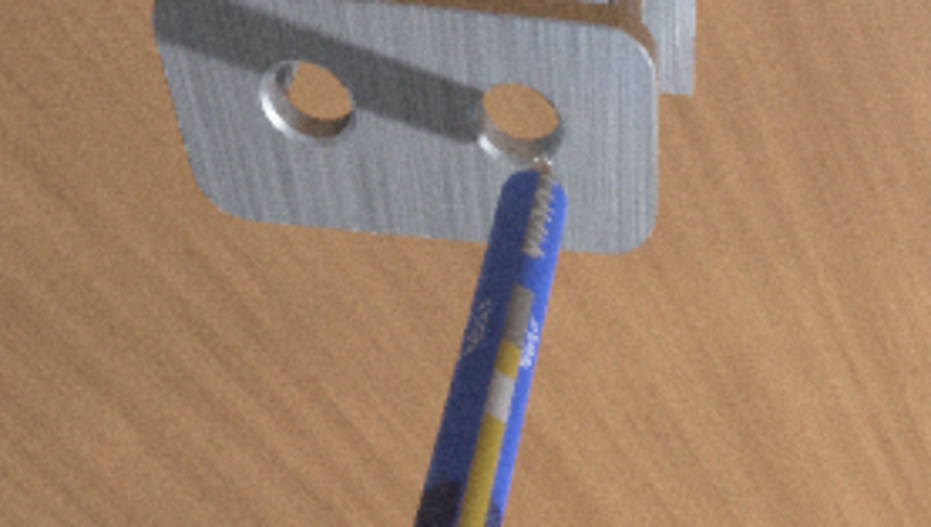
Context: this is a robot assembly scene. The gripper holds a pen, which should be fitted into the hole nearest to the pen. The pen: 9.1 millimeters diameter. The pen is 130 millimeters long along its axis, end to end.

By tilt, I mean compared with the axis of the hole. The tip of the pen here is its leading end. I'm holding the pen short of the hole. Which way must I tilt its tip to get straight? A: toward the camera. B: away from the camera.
A
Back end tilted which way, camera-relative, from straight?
Toward the camera.
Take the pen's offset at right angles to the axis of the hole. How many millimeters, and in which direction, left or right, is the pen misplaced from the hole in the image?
4.5 mm, right
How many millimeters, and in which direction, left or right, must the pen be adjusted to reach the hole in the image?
4.5 mm, left
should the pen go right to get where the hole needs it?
no
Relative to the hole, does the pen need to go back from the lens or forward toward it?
Forward toward the lens, 1.1 mm.
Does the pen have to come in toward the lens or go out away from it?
in
